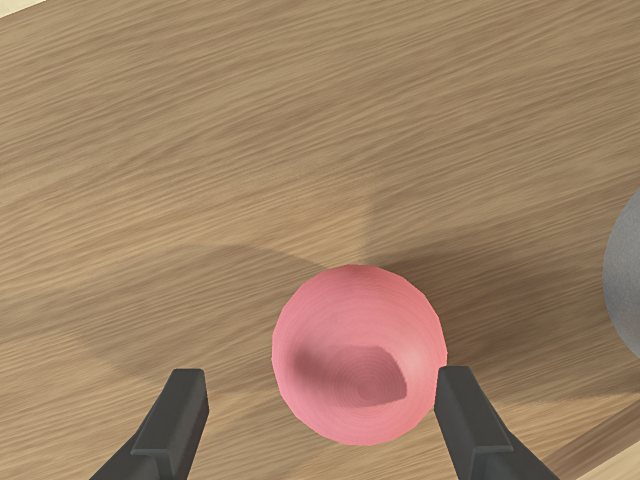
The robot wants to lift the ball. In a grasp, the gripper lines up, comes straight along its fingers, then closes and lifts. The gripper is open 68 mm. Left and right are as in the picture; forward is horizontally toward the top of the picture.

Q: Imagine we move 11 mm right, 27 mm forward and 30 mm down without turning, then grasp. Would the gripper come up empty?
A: Yes.
